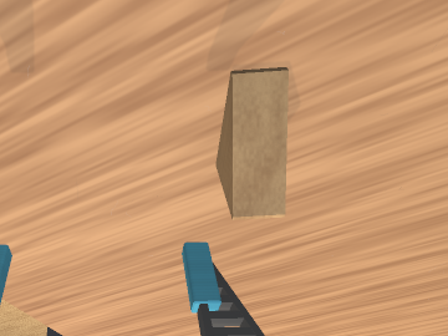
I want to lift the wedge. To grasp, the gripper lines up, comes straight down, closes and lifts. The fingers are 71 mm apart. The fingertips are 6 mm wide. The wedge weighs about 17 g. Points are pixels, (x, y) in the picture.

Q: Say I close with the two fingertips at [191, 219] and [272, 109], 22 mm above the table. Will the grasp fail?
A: Yes
